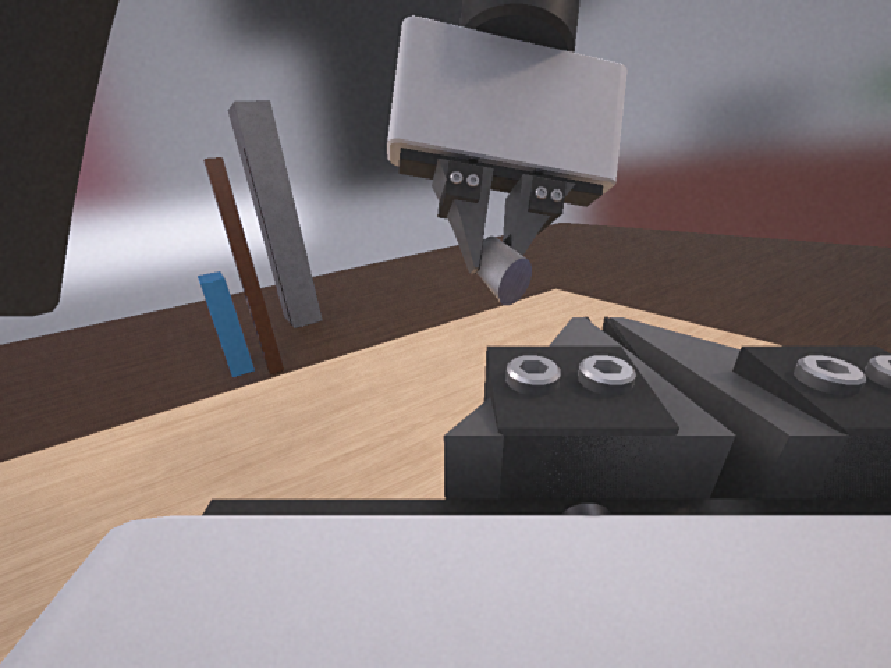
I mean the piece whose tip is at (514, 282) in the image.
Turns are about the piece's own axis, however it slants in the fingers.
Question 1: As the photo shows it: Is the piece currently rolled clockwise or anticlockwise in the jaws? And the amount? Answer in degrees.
14° clockwise
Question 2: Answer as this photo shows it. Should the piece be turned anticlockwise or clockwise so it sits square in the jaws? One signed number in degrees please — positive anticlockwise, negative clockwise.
14
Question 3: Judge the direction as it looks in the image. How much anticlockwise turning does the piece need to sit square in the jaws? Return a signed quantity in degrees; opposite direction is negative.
14
